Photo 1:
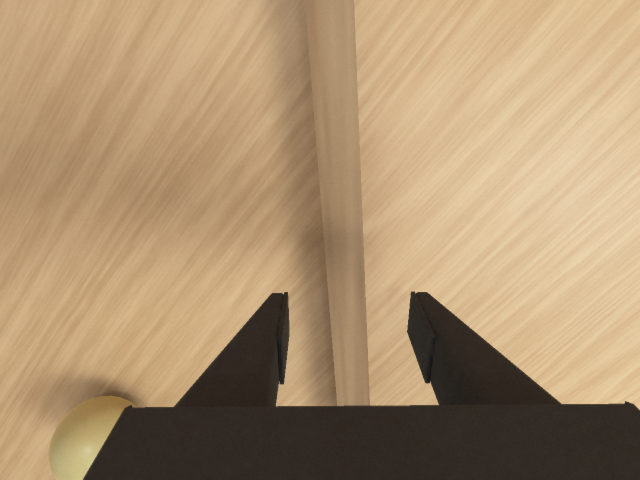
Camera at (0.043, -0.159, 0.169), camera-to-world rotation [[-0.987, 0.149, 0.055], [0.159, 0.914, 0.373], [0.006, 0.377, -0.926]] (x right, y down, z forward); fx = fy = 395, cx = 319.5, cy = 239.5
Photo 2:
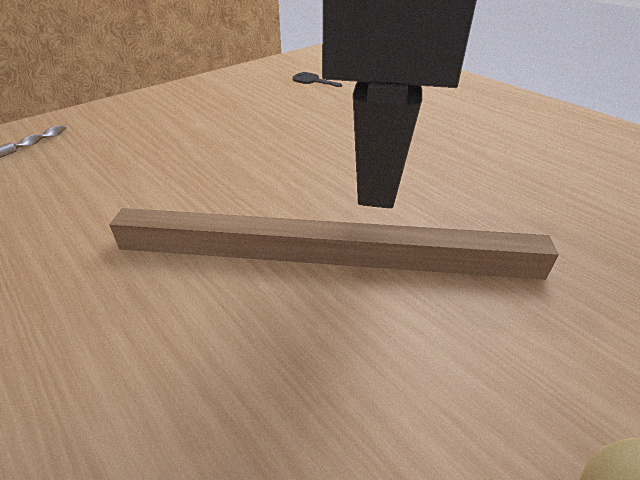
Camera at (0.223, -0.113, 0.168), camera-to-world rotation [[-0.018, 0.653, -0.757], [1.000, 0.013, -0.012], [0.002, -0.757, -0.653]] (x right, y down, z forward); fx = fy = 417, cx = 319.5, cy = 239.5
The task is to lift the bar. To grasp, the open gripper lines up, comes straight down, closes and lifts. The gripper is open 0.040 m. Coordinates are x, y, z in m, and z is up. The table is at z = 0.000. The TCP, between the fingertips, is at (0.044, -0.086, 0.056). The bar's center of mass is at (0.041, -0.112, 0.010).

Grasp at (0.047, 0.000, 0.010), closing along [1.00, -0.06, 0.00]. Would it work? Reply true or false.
true

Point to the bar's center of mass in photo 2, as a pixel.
(326, 242)
